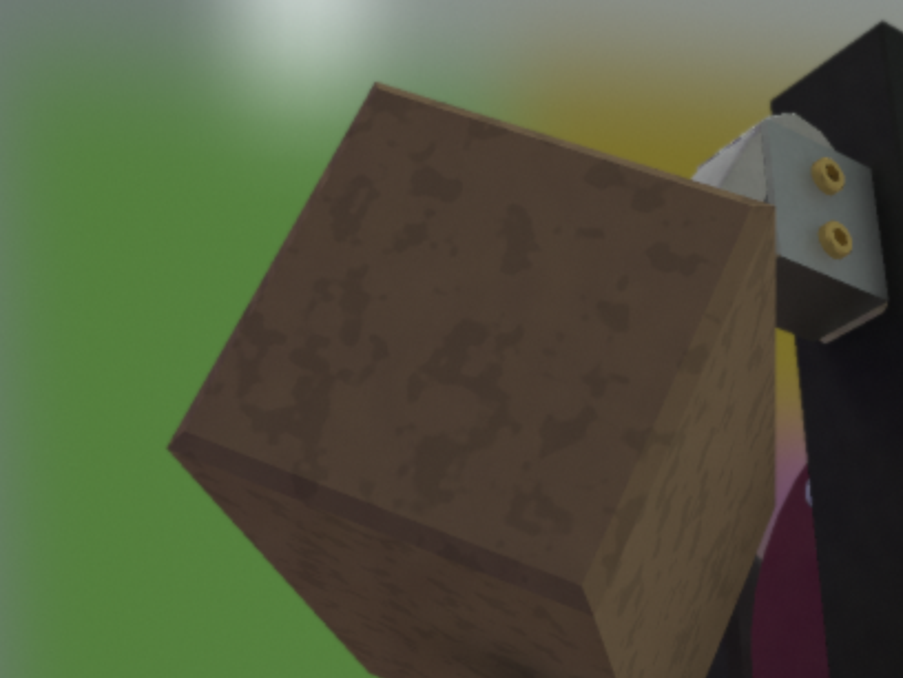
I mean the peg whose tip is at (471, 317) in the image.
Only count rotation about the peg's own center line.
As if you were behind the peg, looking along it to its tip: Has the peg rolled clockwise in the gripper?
no
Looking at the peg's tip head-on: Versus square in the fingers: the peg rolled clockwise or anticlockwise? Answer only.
clockwise
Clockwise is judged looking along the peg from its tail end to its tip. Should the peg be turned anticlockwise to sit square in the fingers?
no
